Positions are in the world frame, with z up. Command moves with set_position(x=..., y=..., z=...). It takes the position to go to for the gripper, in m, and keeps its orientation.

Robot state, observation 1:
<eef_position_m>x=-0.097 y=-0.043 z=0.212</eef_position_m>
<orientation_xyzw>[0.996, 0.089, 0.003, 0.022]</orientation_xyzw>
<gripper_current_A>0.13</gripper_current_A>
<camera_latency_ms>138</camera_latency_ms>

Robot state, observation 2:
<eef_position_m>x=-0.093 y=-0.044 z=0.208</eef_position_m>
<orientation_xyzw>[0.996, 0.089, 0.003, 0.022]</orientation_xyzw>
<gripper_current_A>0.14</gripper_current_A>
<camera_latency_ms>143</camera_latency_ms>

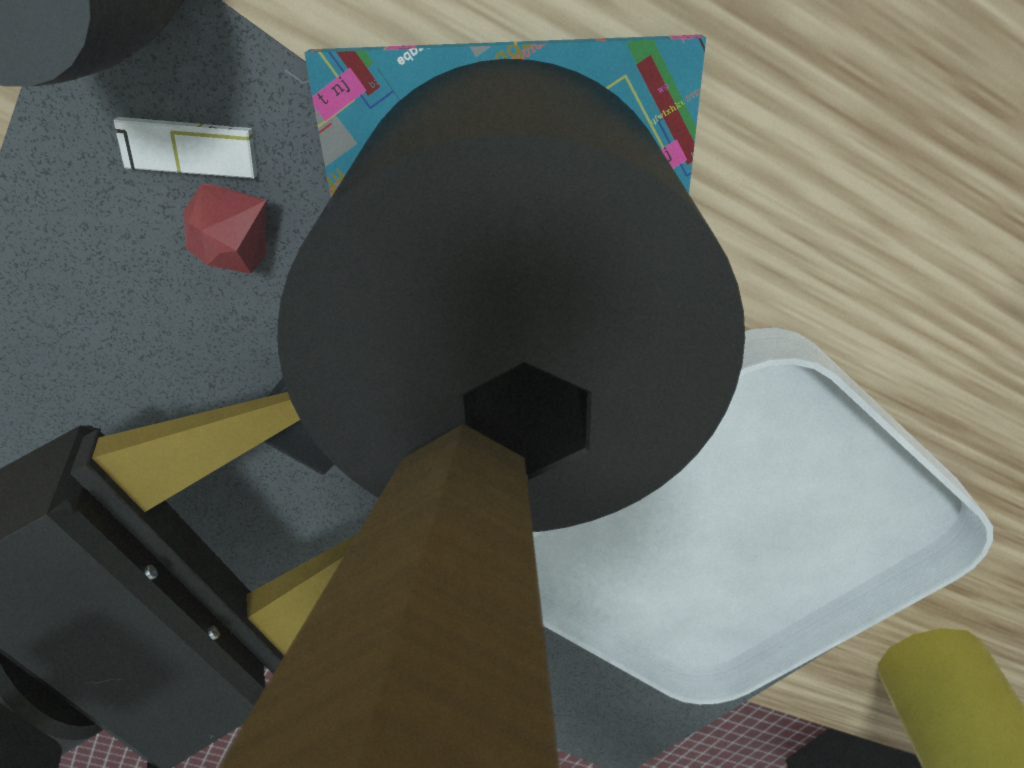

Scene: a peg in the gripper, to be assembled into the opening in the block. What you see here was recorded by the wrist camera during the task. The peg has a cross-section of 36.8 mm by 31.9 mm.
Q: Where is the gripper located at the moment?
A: x=-0.093 y=-0.044 z=0.208
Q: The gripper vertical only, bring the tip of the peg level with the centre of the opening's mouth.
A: set_position(x=-0.093, y=-0.044, z=0.199)
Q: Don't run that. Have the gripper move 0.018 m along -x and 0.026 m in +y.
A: set_position(x=-0.111, y=-0.018, z=0.208)
